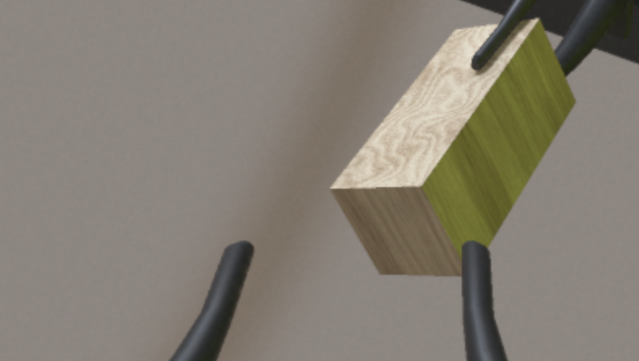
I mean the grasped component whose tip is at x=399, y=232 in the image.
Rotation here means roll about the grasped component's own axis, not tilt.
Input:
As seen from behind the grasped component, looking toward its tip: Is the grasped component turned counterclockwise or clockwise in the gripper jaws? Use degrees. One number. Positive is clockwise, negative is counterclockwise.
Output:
+26
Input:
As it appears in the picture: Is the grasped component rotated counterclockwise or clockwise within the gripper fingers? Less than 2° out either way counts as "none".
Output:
counterclockwise
